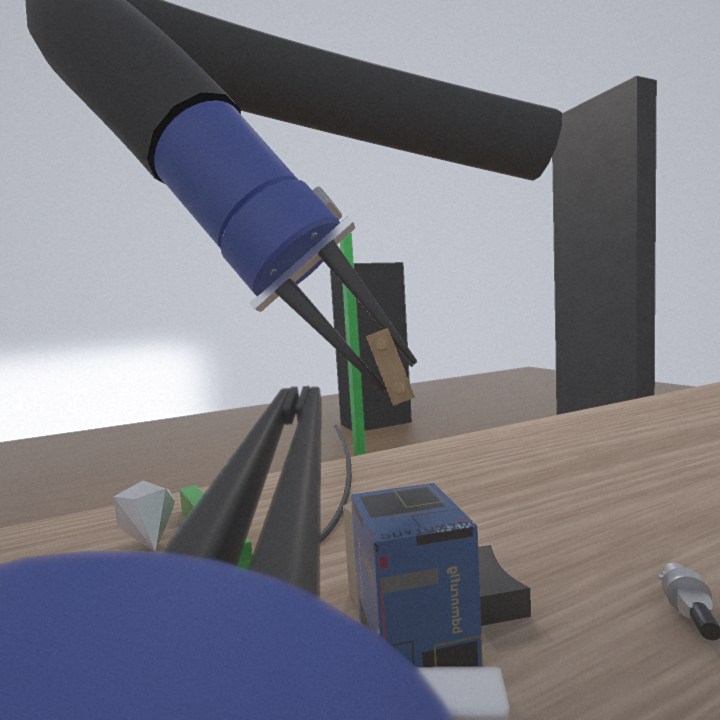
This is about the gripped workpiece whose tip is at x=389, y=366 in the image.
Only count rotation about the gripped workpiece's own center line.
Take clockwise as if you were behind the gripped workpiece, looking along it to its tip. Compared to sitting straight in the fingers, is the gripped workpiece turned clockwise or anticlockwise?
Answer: Anticlockwise

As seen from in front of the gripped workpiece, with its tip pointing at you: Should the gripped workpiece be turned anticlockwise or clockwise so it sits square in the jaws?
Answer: Anticlockwise

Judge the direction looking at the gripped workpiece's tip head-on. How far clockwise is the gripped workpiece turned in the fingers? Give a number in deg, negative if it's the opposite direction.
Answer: 19

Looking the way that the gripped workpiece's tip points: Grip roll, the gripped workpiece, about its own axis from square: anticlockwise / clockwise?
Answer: Anticlockwise

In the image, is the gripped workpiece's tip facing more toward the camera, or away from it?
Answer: Toward
